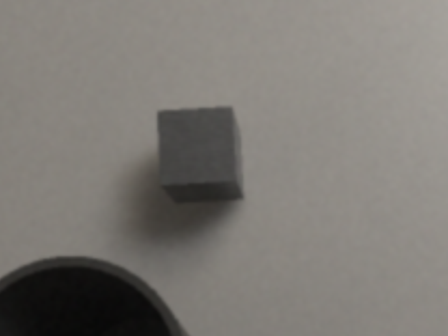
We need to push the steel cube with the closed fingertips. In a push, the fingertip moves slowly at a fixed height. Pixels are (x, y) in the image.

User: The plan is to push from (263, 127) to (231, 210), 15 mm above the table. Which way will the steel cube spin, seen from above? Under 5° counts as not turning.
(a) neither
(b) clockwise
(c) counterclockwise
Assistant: b
